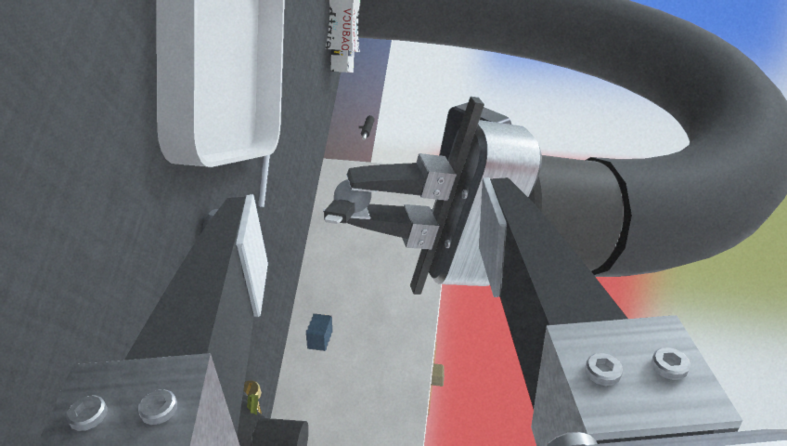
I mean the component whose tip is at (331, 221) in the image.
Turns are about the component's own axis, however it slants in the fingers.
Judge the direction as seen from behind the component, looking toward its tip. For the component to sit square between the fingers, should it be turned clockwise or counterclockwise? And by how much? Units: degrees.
13° counterclockwise

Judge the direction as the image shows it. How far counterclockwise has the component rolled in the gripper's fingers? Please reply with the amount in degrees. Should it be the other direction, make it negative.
13

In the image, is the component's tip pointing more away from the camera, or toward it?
Toward
